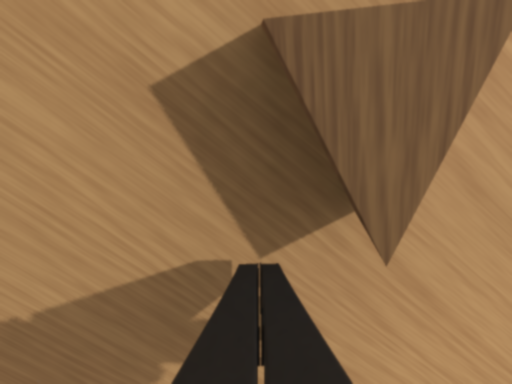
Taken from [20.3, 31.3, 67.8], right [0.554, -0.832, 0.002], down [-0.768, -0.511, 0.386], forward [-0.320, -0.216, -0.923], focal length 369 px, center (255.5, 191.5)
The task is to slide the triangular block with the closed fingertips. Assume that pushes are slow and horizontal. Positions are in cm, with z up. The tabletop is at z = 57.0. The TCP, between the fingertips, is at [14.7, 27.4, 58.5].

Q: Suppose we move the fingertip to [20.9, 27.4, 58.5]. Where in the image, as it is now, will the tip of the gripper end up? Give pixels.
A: [398, 110]

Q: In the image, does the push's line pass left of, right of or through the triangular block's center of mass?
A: Right of it

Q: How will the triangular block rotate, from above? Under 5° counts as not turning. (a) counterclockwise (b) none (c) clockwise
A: a
